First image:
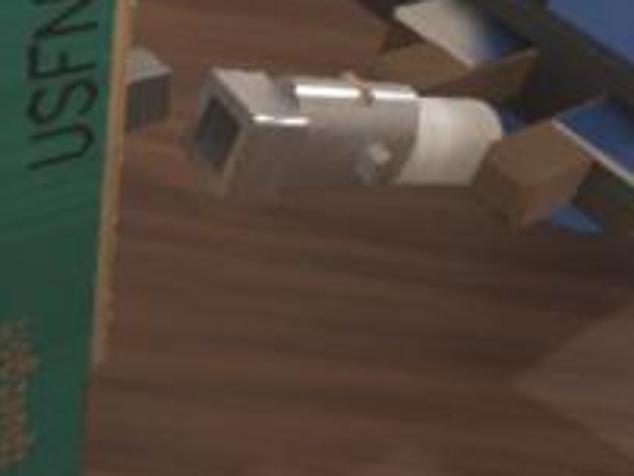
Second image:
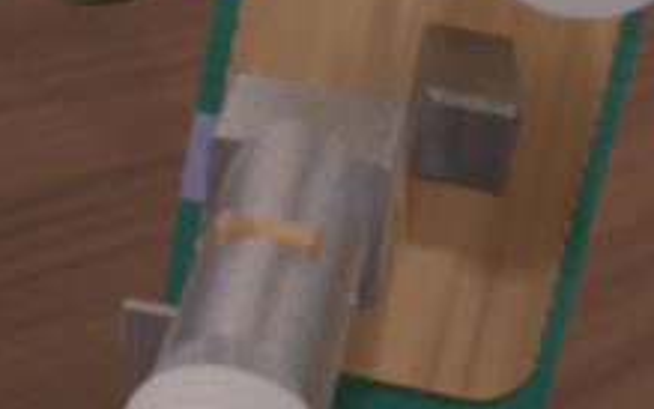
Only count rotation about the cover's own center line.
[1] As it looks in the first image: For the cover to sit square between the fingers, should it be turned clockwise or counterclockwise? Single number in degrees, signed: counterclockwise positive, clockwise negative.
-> -1
